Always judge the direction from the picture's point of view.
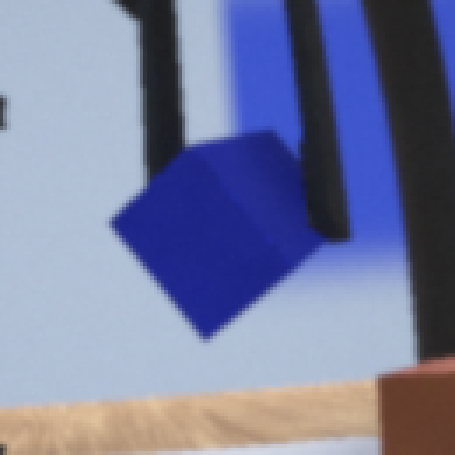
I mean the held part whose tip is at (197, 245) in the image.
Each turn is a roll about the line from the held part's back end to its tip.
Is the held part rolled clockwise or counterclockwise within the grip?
counterclockwise
